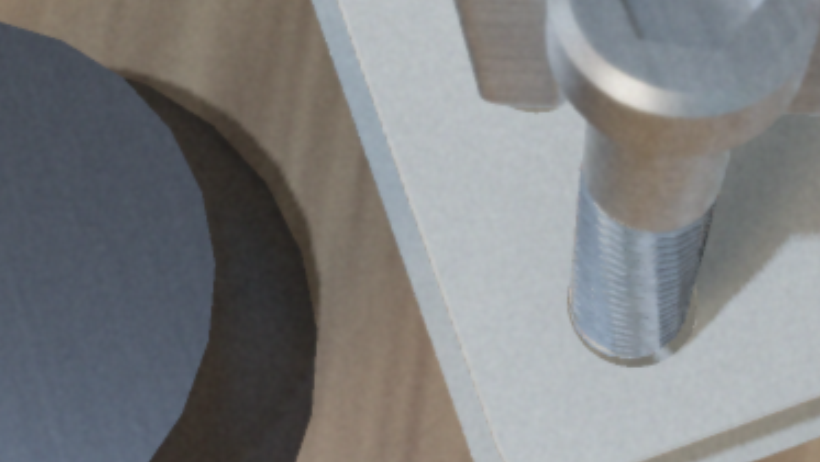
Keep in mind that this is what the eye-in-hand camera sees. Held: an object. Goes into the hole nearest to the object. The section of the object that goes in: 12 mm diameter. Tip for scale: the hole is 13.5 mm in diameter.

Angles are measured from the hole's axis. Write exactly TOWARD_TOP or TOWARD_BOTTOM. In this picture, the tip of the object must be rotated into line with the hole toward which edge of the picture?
TOWARD_TOP
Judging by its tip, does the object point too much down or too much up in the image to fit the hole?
down
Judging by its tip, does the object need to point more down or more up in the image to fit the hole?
up
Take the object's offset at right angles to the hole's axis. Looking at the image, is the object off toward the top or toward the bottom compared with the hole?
It's off toward the bottom of the image.
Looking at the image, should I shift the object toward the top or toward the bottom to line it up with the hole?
Shift it toward the top of the image.
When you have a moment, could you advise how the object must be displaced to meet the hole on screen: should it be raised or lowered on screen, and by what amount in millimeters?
Raised, 1.8 mm
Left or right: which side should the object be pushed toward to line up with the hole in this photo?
right
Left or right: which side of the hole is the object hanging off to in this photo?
left
